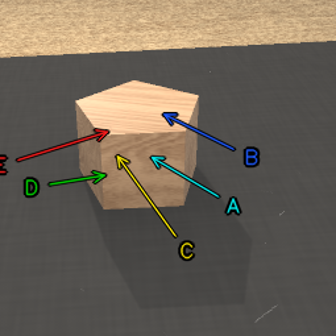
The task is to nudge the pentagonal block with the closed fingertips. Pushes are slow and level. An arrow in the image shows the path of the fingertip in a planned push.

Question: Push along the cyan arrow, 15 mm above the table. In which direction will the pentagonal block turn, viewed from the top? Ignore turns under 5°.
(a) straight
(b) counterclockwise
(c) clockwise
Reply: a
